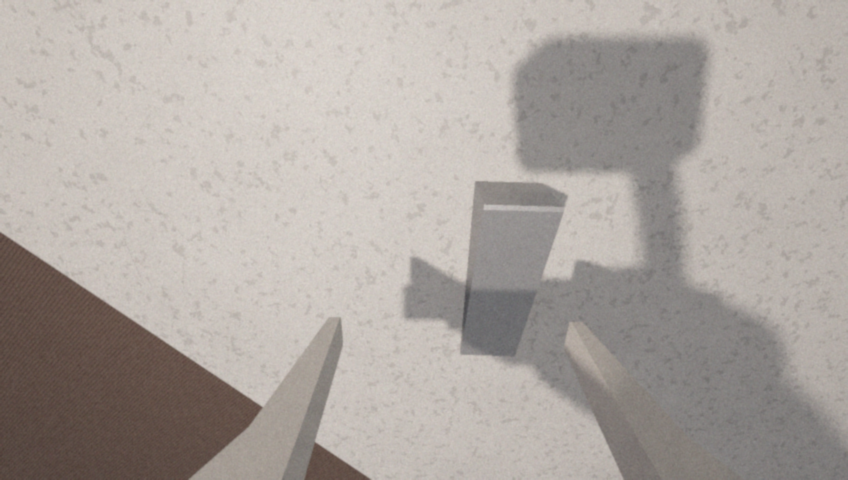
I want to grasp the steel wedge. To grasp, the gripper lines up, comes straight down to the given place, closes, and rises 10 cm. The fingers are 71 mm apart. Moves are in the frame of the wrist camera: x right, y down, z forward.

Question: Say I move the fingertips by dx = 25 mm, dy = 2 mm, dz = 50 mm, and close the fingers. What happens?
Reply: The fingers miss it, and close on air.
